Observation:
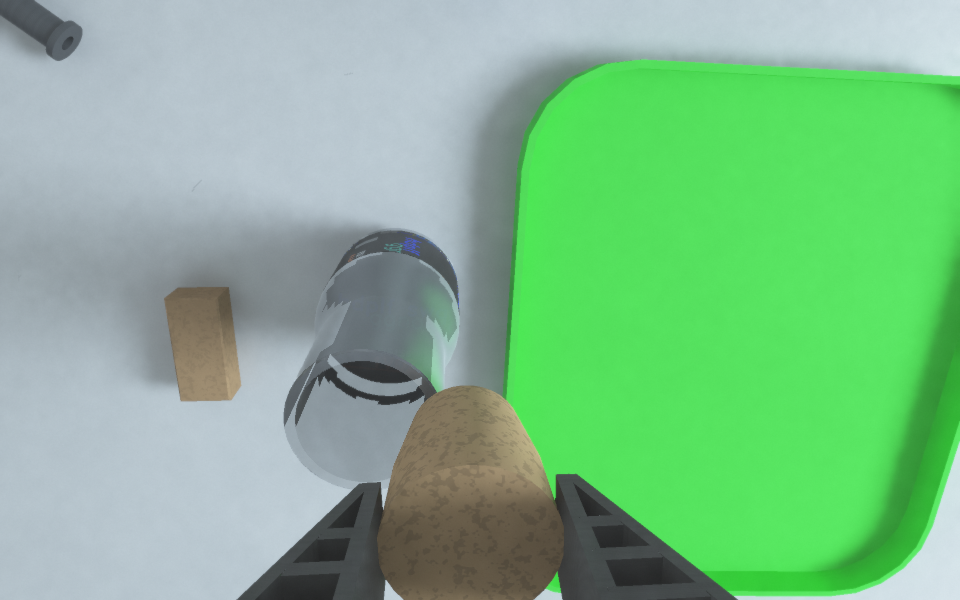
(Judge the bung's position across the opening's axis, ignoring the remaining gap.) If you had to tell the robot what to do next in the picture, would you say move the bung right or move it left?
I'd say move it left.

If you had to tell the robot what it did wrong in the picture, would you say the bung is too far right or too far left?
I'd say it's too far right.
